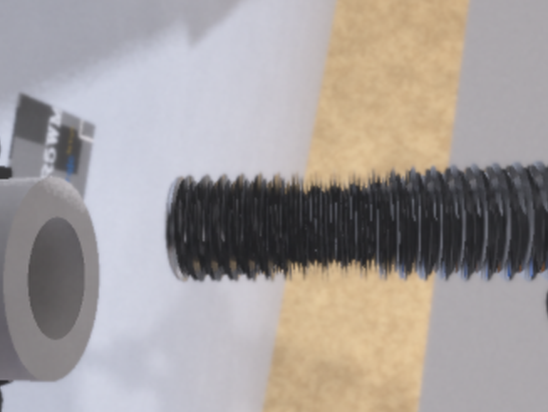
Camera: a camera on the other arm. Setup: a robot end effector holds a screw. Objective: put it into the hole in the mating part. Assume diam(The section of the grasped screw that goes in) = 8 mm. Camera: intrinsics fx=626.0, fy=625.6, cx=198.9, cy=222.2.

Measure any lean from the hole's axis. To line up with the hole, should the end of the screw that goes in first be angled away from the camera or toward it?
away
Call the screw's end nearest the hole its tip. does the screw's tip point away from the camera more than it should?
no
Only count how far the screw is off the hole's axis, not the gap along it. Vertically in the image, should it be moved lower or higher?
Lower
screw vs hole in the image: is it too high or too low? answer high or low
high
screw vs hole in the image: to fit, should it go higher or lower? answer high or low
low
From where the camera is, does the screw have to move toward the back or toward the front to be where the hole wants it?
front
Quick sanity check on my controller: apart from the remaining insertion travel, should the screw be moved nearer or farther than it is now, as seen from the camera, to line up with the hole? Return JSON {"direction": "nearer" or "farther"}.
{"direction": "nearer"}
